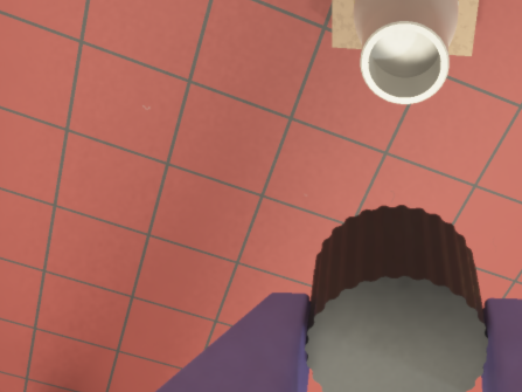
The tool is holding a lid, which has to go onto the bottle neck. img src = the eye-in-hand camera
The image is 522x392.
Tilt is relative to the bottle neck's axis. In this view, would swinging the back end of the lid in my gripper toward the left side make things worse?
No

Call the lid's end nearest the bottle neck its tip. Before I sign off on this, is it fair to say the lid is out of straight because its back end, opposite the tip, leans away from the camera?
No

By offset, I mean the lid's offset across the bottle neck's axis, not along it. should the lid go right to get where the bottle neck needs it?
yes

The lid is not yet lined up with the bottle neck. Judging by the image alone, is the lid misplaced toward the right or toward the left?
Toward the left

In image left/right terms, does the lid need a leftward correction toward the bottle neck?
No
